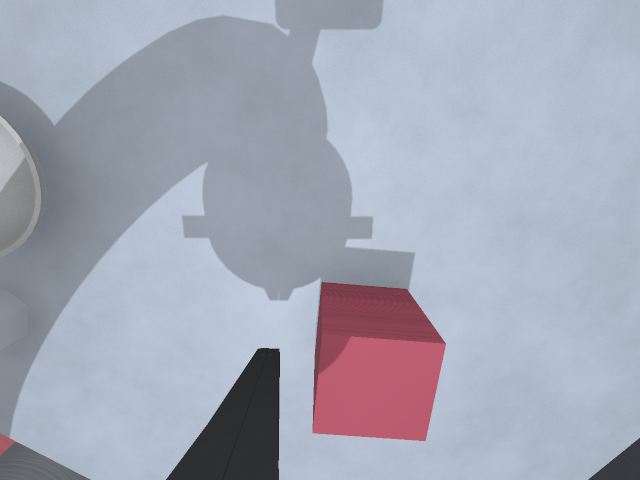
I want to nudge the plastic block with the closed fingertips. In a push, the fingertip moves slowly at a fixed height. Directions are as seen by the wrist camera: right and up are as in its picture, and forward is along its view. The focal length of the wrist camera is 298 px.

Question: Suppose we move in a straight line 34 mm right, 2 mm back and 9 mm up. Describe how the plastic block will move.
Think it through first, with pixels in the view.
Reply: The push goes from (269, 352) to (331, 336).
In the view, it goes mostly right.
The center of mass is at (366, 350). Projected to the push's height, it's at (368, 359).
The push's line passes above the center of mass.
Pushing right, above the center of mass, turns it clockwise.
Answer: It slides, and turns clockwise by about 10° (seen from above).

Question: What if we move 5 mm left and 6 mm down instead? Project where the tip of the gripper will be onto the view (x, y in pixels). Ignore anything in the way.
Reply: (260, 363)

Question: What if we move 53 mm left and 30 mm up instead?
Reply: (172, 298)

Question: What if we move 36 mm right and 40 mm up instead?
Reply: (335, 280)

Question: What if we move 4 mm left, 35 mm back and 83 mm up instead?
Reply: (247, 191)

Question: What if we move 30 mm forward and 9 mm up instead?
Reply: (277, 321)

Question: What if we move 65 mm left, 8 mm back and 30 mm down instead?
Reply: (143, 415)

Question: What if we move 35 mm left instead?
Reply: (205, 352)
